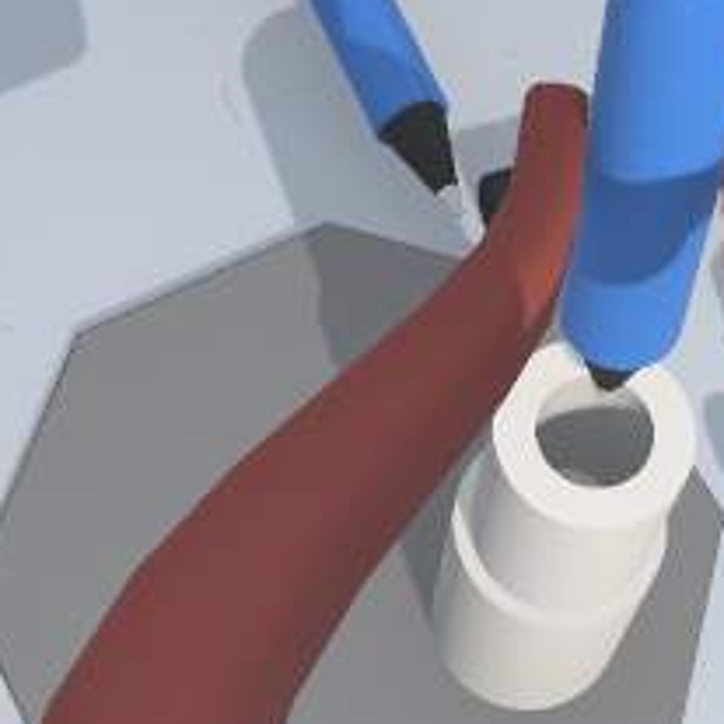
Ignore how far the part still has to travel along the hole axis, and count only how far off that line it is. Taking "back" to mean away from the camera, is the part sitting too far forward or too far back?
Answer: too far back

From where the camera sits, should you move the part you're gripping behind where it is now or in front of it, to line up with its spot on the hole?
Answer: In front

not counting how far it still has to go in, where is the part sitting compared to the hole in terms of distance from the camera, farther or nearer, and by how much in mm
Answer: farther, 3 mm

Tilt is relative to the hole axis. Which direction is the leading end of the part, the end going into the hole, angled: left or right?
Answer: right

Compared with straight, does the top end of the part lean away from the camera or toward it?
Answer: away
